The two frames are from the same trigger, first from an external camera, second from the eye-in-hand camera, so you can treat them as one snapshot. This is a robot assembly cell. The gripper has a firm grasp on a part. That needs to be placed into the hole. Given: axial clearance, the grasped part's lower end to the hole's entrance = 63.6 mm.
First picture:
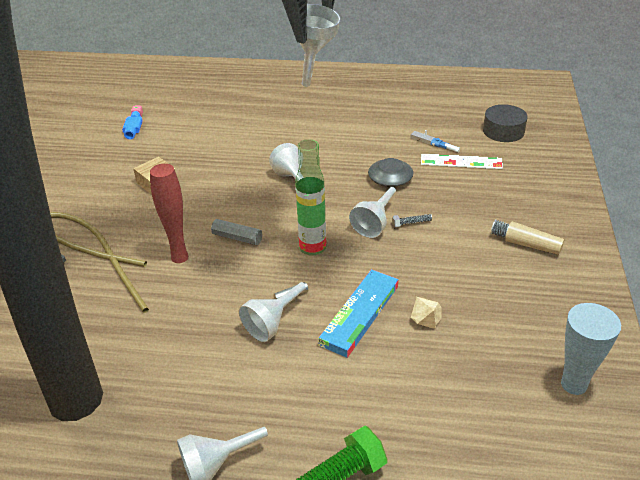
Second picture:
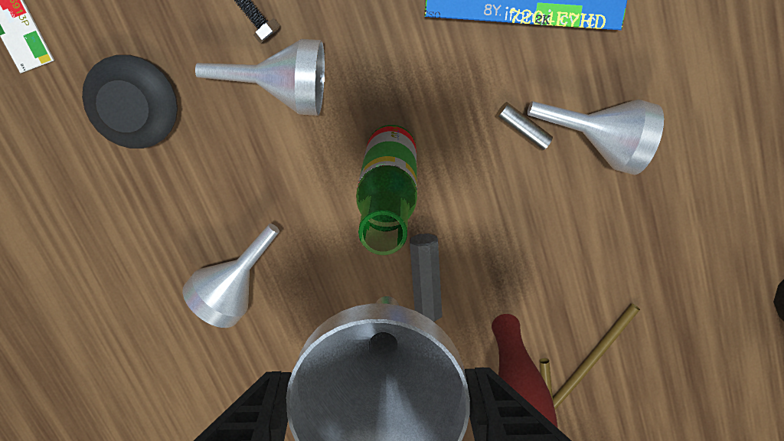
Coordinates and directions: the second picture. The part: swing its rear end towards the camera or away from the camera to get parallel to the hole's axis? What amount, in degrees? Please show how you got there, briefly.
If it were straight, the part would be seen about 30° from end-on
It's seen about 19° from end-on
Its rear end leans 30 - 19 = 11° towards the camera, so its tip points away from the camera
=> Away, 11°
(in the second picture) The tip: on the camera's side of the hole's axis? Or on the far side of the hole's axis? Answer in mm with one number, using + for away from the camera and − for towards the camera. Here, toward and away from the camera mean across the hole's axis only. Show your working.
The second picture: tip at (386, 307), hole at (382, 233)
The first picture: tip at (305, 84), hole at (308, 144)
Let g be the gap along the axis, d the offset away from the second picture's camera, and s the offset to the right in the second picture
s ≈ 3.6 mm
In the second picture it looks 22.4 mm out along the axis: 0.39 g + 0.92 d - 0.02 s = 22.4
In the first picture it looks 51.2 mm out along the axis: 0.84 g + 0.3 d - 0.45 s = 51.2
Solving: g = 63.8 mm, d = -2.6 mm
=> -2.6
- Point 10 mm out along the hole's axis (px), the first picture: (307, 135)
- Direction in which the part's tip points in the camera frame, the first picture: [-0.14, 0.70, 0.70]
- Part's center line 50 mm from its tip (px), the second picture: (380, 378)
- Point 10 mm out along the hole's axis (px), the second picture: (381, 243)
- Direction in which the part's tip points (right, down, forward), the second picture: [0.02, -0.19, 0.98]
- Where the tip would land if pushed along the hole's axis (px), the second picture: (392, 227)
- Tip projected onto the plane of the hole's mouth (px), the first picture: (308, 147)
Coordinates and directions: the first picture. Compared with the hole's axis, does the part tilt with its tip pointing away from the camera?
Yes
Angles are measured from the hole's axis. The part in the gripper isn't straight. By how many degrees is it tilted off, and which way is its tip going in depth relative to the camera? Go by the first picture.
6°, tip away from the camera
